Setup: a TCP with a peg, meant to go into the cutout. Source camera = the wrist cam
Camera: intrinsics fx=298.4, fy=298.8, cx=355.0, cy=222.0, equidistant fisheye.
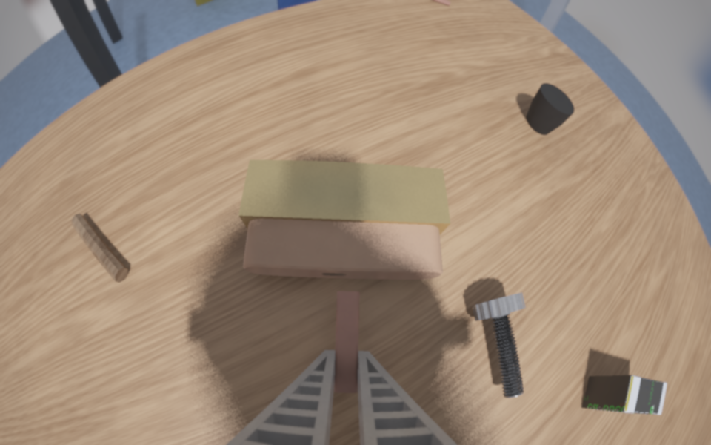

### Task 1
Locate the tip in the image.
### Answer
(348, 292)
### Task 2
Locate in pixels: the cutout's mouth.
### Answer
(333, 274)
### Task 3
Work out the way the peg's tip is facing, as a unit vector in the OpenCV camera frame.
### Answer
[0.02, -0.93, 0.36]
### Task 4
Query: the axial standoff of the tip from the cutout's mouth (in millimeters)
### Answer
7.7 mm
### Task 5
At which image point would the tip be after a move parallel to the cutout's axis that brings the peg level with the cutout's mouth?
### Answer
(348, 273)
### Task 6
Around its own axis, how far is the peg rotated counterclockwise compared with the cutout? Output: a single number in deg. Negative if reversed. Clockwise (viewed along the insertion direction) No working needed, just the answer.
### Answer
3
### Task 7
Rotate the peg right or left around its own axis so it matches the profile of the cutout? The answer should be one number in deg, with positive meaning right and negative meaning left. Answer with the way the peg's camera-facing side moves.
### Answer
3
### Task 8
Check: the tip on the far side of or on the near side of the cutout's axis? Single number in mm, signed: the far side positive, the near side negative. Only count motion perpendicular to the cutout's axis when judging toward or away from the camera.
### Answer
-2.7
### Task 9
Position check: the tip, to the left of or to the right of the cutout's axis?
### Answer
Right
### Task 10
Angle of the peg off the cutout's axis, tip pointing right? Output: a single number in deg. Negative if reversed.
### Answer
1
